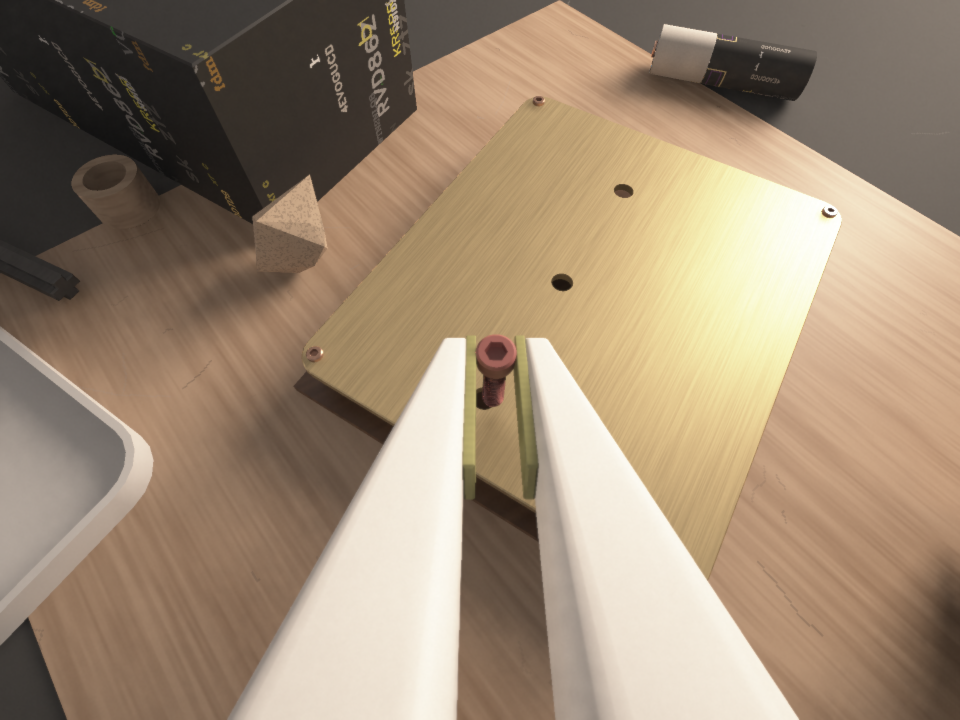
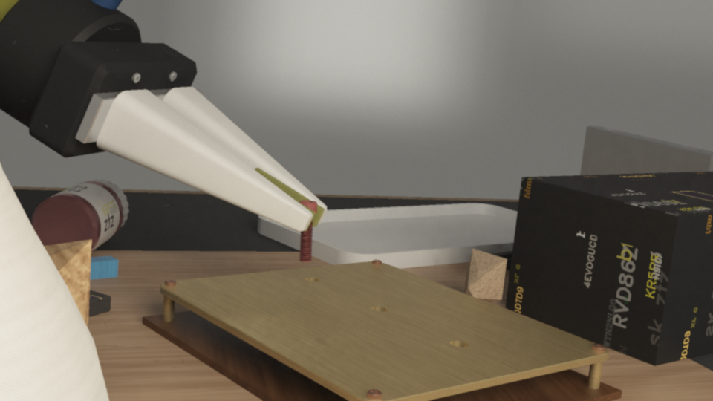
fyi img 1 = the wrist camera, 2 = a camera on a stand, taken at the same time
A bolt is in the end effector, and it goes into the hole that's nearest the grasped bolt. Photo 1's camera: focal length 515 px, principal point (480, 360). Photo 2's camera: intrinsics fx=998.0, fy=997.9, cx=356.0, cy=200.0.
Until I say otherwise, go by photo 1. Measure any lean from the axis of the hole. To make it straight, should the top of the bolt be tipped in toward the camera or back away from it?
It should be tipped 3.0 degrees back away from the camera.
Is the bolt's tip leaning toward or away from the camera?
It's leaning away from the camera.
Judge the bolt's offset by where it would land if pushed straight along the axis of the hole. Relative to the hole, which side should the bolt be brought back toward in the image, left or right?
Left
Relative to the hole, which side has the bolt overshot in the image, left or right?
Right
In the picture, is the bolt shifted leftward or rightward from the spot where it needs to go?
It's shifted rightward.
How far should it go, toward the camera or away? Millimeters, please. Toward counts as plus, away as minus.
-3.8 mm
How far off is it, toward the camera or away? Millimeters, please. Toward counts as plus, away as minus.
+3.8 mm
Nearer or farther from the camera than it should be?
nearer
